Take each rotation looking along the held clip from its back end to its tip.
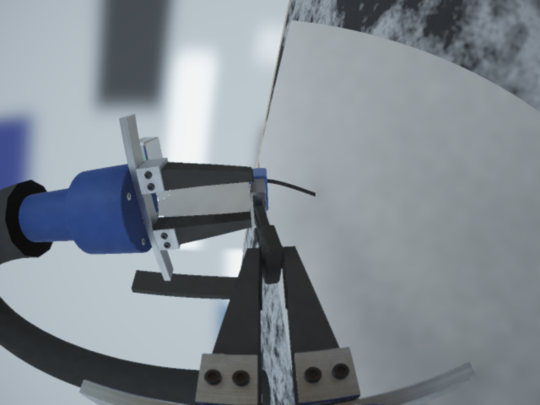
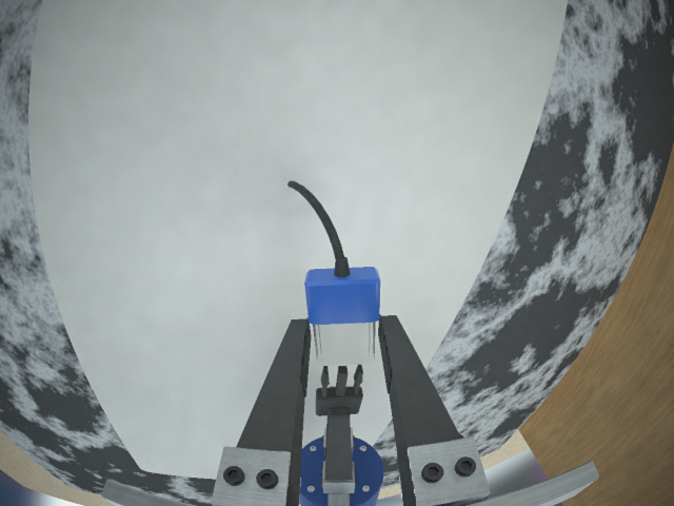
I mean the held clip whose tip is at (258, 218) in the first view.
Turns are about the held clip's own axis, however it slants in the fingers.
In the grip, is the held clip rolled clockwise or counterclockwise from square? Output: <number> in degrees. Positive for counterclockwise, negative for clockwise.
-6.0
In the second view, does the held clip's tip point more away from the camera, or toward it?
Toward
